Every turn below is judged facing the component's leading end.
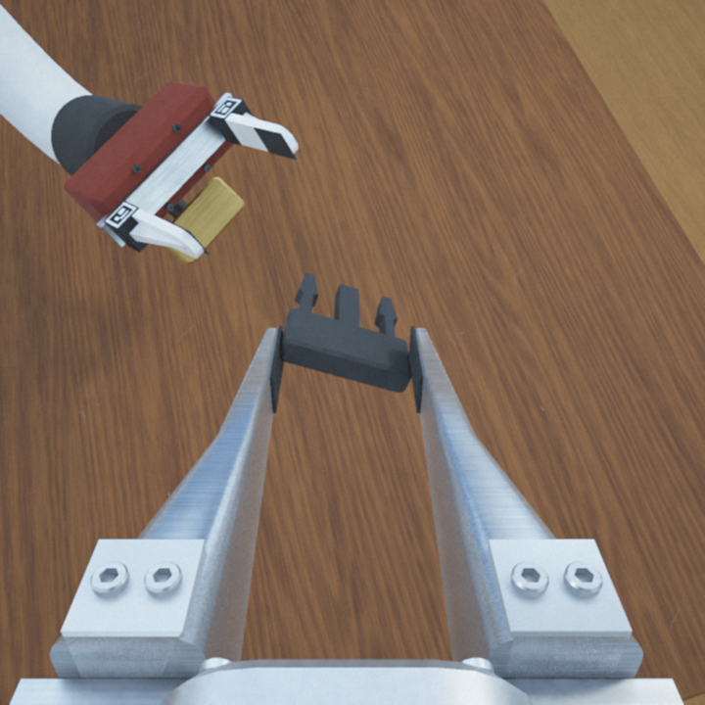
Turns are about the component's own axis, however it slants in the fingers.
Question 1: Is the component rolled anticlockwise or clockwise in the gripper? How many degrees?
19.1° anticlockwise
